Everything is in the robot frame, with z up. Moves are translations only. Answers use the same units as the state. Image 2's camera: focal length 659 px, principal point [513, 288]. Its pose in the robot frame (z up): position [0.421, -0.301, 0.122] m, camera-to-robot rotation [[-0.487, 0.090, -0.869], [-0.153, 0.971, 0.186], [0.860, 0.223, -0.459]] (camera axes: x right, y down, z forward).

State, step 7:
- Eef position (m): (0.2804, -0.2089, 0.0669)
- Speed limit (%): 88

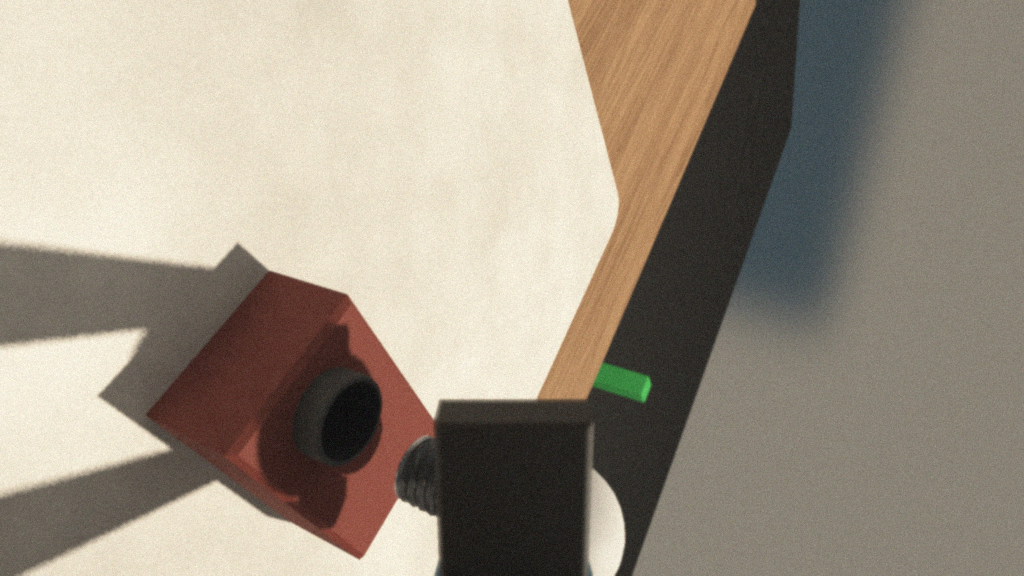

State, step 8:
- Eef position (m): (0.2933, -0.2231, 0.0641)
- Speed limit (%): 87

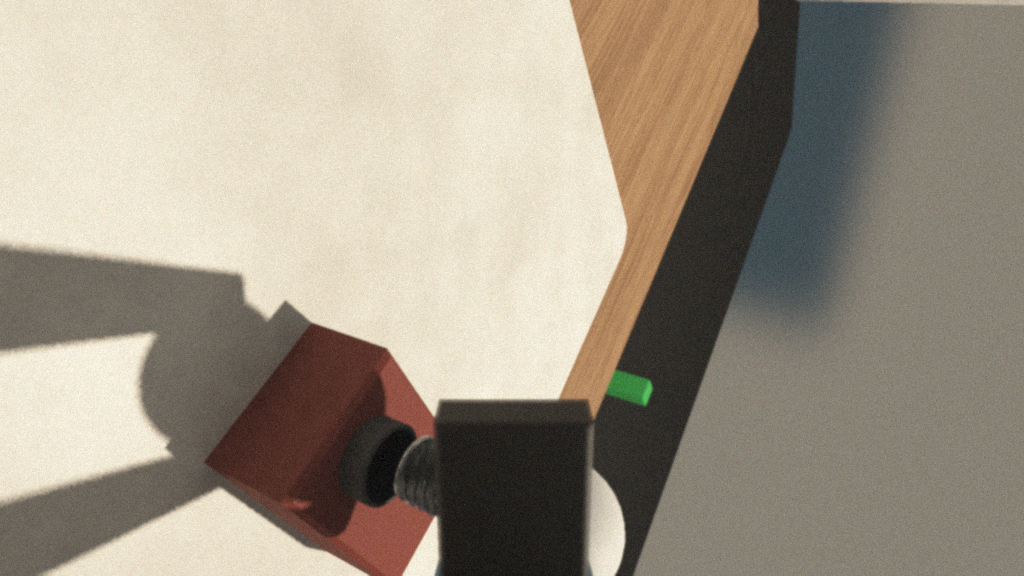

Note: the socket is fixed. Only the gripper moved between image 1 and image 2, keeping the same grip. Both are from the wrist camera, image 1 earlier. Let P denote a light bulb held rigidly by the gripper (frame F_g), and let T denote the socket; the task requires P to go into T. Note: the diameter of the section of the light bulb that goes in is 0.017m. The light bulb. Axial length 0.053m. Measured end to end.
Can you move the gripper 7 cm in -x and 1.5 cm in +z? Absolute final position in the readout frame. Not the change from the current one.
(0.2233, -0.2231, 0.0791)
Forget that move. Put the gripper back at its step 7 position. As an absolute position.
(0.2804, -0.2089, 0.0669)
